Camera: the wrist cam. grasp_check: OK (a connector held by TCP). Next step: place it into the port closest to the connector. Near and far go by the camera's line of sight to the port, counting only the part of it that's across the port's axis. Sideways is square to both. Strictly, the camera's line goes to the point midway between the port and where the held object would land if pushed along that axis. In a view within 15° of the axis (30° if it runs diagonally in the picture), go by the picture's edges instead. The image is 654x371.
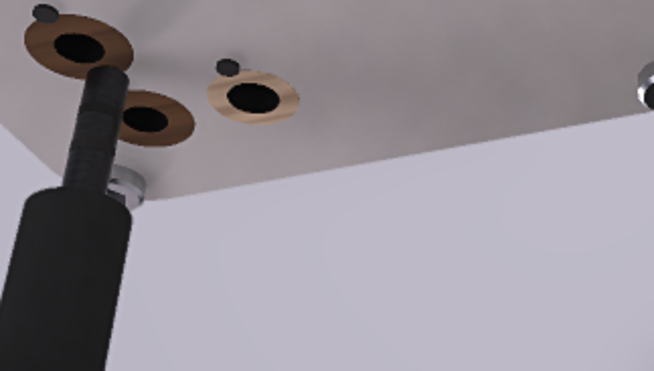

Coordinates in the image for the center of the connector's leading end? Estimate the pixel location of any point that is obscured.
(109, 73)

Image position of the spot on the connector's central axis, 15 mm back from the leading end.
(76, 225)

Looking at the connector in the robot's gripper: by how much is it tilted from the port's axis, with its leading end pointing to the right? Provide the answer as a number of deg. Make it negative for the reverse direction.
0

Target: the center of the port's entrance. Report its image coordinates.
(79, 48)

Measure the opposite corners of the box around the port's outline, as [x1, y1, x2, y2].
[53, 32, 104, 63]

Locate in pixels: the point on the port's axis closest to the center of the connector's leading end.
(76, 61)

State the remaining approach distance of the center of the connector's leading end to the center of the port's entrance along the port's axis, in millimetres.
1.4 mm

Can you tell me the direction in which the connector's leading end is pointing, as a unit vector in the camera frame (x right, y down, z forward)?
[-0.03, -0.82, 0.57]

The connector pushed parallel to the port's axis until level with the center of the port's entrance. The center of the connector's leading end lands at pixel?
(112, 61)

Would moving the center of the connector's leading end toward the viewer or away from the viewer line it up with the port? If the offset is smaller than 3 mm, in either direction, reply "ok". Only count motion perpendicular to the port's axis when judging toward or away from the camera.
ok

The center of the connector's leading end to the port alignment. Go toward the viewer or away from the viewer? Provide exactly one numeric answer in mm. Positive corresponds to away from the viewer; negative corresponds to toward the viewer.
-0.8
